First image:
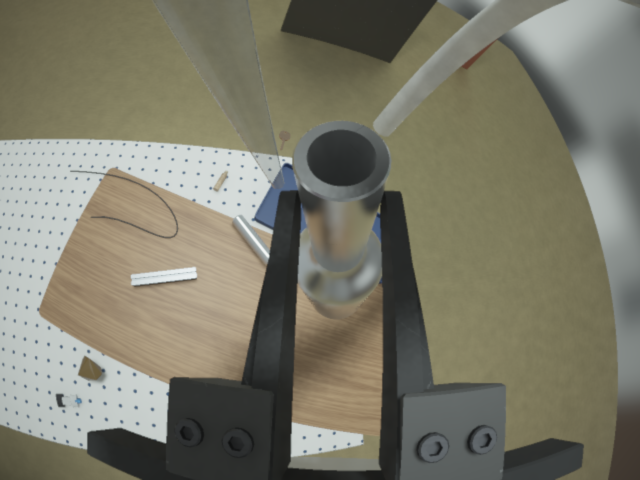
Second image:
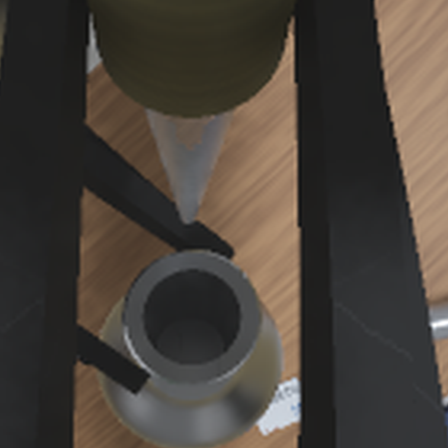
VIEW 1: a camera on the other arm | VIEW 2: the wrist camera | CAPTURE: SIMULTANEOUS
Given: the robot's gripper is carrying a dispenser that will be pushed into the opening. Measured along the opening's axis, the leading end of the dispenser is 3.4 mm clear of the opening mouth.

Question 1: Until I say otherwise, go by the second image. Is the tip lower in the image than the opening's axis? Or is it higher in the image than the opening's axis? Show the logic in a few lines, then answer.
Tip at [188, 215], opening at [192, 317]
Gap along the axis ≈ 3.4 mm
Pushed straight in, it lands at [188, 221]
Its miss has a component of 95.7 px up in the image
Scale that way ≈ 7.51 px/mm
Offset = 95.7 / 7.51 = 12.7 mm
So: higher
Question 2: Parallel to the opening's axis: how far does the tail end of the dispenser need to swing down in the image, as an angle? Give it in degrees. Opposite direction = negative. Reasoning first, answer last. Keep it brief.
Tip at [188, 215]
50 mm back along its center line: [190, 53]
If it were straight, that would be at [188, 71]
The difference has a component of 18.4 px up in the image
At about 11.75 px/mm, that's 18.4 / 11.75 = 1.6 mm
Its tail end leans asin(1.6 / 50) = 2° that way, so its tip points down in the image
So: 2
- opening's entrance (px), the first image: [341, 156]
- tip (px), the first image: [278, 183]
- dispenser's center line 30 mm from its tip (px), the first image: [209, 15]
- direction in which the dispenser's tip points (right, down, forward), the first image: [0.08, 0.31, 0.95]
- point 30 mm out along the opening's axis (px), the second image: [193, 280]
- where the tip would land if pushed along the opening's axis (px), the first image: [281, 193]
